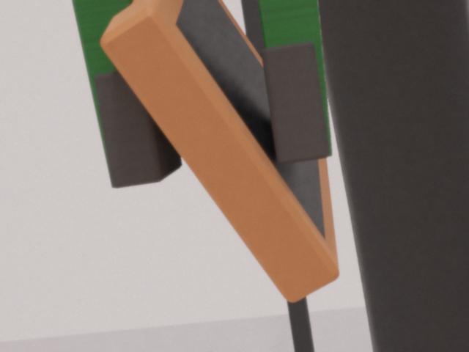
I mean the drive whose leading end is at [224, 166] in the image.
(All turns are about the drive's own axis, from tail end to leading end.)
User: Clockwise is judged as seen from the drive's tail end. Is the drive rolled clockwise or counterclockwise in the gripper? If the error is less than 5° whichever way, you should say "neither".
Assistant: clockwise
